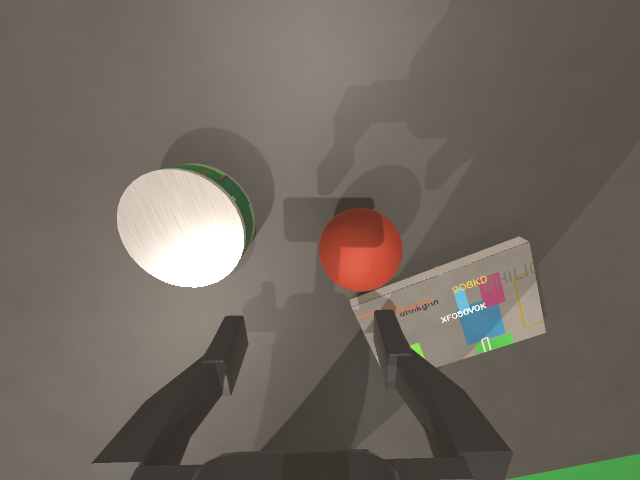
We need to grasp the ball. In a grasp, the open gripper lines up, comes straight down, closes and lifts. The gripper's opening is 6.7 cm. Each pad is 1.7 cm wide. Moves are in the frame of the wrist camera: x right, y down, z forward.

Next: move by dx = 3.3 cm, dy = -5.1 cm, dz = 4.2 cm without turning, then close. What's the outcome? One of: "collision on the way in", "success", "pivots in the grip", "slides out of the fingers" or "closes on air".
success
